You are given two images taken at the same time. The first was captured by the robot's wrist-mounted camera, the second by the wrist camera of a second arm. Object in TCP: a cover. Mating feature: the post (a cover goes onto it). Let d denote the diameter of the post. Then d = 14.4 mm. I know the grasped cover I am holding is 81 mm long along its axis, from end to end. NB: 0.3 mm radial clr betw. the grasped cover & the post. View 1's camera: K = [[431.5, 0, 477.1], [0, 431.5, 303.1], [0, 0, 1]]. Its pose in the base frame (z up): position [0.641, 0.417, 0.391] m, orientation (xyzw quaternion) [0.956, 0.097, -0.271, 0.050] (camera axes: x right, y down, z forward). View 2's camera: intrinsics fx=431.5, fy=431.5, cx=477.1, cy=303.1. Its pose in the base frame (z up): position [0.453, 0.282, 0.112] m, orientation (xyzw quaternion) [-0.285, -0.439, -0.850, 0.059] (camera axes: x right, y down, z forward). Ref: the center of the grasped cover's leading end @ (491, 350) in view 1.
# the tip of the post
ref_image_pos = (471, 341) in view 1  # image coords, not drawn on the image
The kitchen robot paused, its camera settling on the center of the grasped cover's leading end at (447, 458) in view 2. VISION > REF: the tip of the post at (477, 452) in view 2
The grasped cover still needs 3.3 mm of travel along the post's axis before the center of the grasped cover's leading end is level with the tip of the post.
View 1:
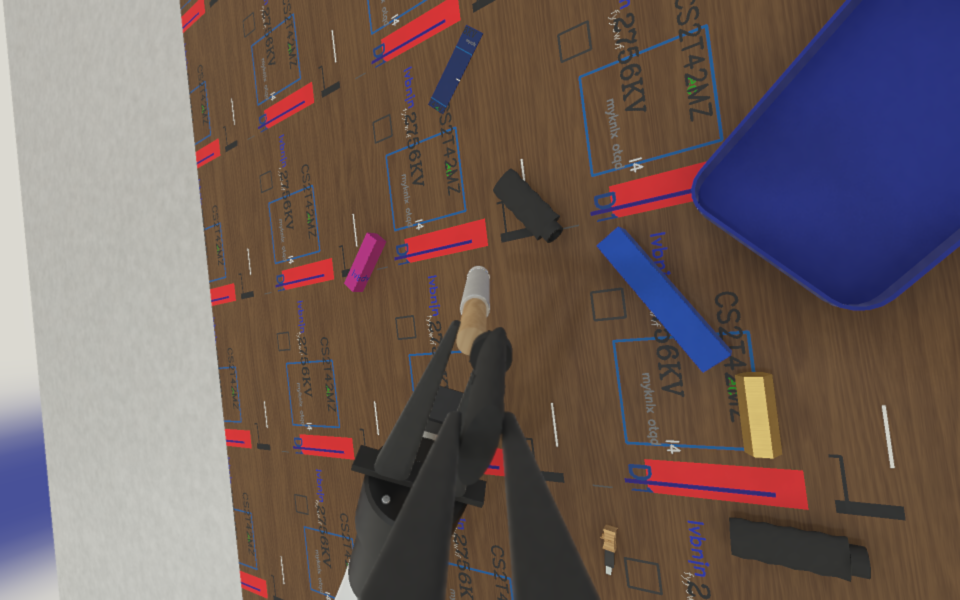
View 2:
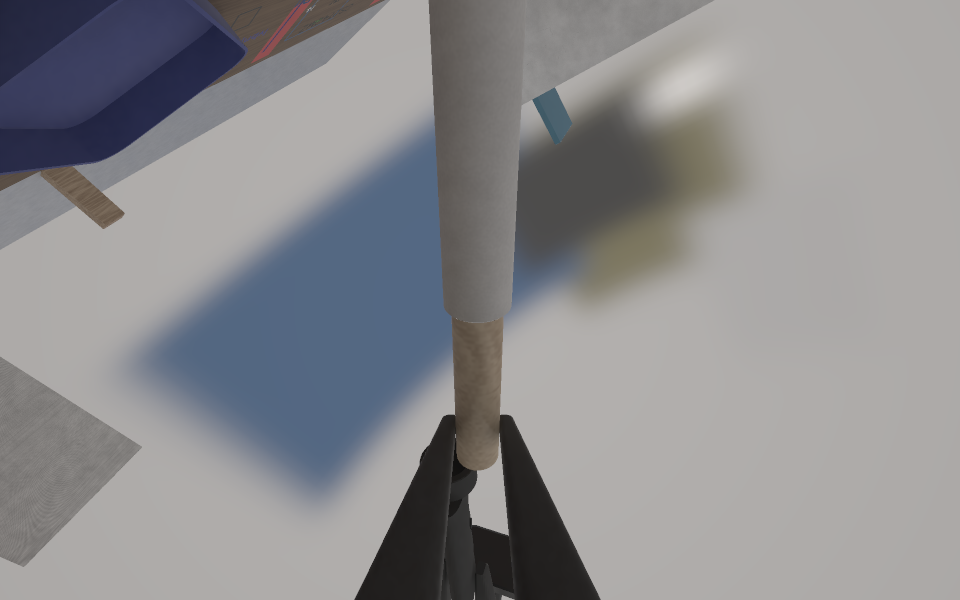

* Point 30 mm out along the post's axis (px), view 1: (468, 365)
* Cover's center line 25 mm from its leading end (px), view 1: (489, 371)
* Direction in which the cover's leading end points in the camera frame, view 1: [0.08, -0.25, 0.96]
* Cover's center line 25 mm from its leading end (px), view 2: (453, 503)
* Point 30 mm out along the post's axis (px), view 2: (477, 505)
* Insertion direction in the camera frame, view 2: [0.00, -0.85, -0.53]
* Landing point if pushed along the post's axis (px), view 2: (447, 452)
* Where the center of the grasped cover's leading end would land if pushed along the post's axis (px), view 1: (491, 347)

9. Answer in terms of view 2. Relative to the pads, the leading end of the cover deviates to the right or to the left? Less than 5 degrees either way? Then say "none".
none

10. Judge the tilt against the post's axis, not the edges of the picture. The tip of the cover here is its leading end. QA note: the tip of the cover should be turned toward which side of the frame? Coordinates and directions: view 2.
Right

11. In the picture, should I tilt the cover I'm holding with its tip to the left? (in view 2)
No

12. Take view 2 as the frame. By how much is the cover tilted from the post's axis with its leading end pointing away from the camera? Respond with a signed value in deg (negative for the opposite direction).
1.3

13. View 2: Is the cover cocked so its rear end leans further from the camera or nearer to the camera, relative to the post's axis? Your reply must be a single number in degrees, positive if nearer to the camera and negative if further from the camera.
1.3

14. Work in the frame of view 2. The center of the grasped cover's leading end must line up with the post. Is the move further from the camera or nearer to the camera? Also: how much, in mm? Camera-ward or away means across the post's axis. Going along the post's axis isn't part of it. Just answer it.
0.6 mm nearer

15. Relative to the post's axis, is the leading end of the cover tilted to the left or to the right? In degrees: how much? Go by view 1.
3.2 degrees right
